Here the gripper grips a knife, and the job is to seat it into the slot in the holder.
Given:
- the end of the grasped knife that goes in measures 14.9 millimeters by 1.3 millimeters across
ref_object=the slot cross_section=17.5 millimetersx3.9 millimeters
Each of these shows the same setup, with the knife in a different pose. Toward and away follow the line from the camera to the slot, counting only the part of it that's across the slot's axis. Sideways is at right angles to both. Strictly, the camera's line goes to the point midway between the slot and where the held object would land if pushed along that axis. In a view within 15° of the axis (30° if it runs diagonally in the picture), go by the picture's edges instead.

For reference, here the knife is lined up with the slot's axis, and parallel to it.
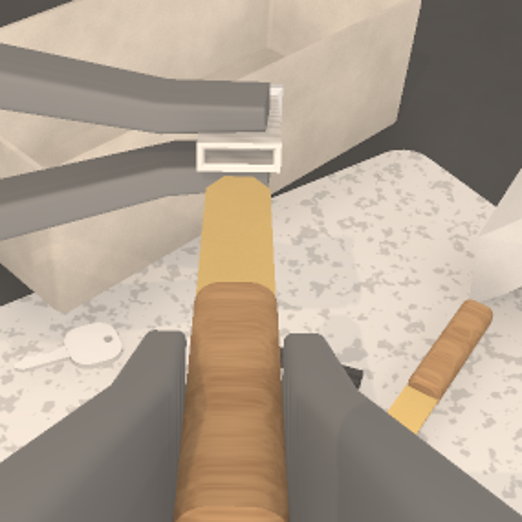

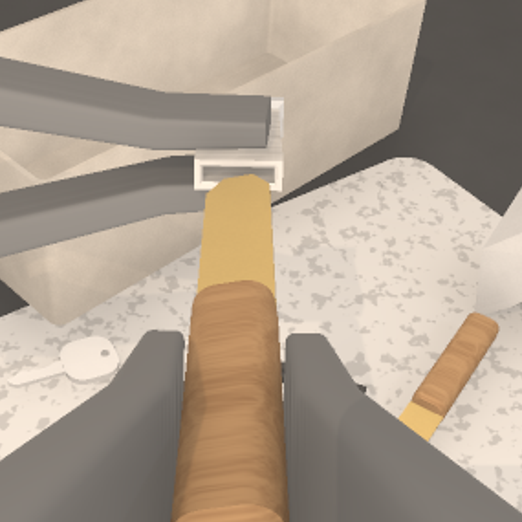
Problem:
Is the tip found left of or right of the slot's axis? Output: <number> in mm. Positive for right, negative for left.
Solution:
0.0
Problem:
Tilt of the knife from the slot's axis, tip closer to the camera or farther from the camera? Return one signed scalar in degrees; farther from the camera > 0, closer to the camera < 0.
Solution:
0.0
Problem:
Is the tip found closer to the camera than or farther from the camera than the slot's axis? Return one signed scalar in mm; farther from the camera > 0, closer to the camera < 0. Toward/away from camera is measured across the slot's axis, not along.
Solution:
0.0
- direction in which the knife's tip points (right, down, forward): [0.03, -0.54, 0.84]

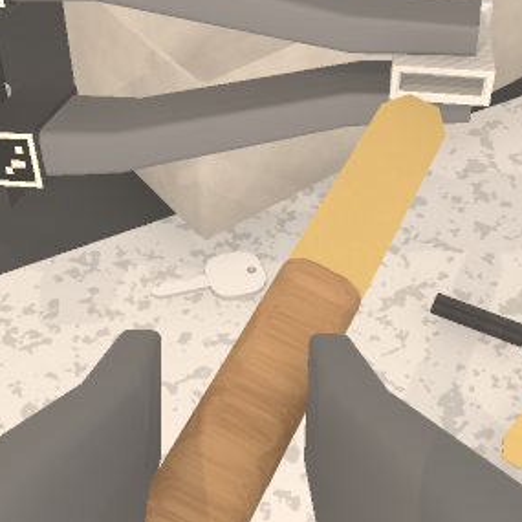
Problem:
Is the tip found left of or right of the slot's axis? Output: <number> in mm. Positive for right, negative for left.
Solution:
-3.7
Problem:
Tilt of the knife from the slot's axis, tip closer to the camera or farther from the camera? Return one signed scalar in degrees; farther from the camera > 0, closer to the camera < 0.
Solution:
-7.5
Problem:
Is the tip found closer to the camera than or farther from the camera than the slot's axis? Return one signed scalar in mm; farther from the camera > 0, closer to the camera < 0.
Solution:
+2.7
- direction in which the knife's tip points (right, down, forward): [0.43, -0.68, 0.59]

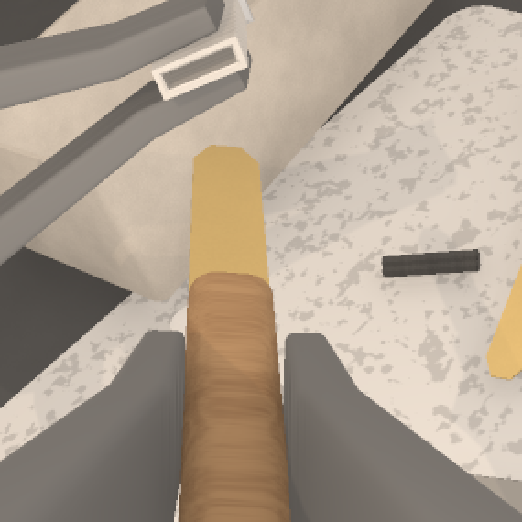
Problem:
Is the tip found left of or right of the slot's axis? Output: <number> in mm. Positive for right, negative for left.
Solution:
+7.1
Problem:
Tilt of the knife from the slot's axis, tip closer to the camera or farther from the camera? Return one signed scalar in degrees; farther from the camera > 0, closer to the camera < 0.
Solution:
-3.0
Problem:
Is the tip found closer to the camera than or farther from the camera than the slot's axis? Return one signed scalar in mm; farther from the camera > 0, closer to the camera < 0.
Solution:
+15.6
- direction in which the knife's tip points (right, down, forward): [0.00, -0.61, 0.79]

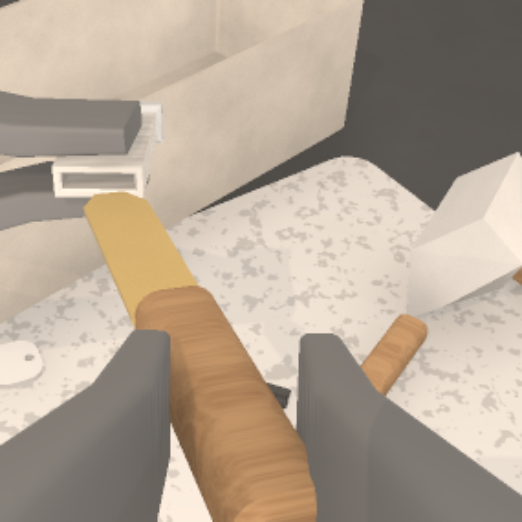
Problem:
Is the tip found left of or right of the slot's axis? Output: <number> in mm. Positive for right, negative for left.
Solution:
+3.4
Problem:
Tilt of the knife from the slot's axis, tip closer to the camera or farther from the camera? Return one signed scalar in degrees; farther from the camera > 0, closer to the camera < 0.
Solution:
+8.3
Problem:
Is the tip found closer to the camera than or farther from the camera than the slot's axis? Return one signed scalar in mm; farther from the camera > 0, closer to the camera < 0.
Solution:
+1.3
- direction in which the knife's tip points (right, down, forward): [-0.28, -0.50, 0.82]

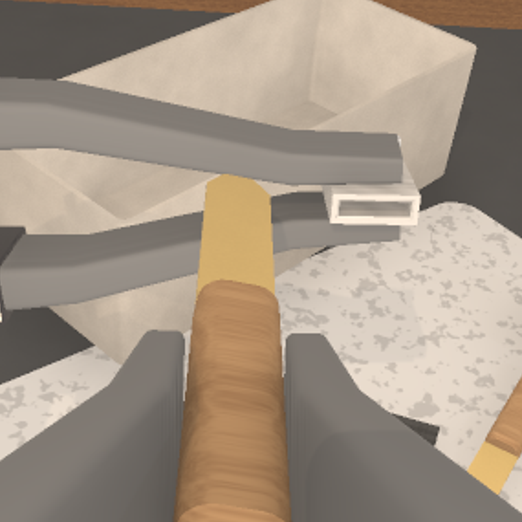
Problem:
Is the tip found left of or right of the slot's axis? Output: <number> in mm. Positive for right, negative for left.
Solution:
-30.6
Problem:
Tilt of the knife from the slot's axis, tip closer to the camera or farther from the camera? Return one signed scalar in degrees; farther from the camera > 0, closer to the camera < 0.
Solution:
-2.9
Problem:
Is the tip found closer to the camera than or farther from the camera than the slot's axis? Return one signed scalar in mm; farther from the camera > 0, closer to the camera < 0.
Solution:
-15.6
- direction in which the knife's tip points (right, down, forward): [0.03, -0.54, 0.84]

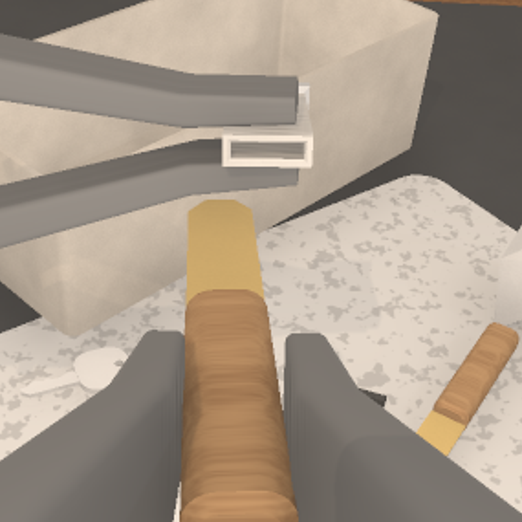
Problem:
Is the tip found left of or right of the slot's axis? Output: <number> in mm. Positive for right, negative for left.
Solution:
-11.4
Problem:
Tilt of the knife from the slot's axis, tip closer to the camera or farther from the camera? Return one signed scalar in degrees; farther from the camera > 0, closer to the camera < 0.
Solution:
+0.9
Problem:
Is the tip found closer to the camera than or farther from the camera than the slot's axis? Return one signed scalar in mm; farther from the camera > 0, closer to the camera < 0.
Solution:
+12.3
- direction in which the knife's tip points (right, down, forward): [-0.02, -0.49, 0.87]

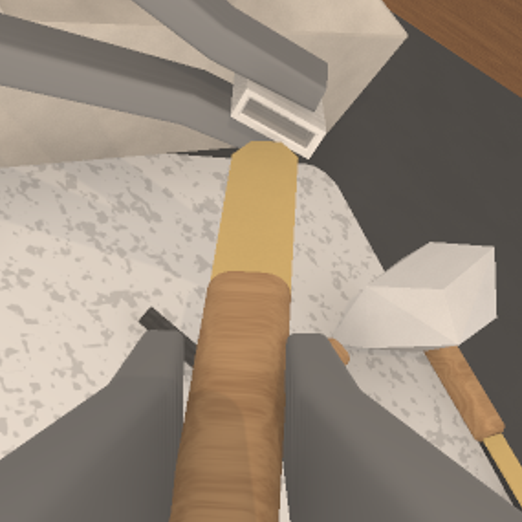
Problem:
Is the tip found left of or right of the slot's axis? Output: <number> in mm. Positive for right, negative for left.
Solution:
-2.7
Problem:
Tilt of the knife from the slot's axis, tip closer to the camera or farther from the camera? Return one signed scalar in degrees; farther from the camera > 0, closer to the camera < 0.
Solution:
-3.8
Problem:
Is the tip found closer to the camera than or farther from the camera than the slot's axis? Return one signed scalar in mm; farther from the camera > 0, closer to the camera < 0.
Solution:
+4.2
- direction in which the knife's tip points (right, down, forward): [0.09, -0.62, 0.78]
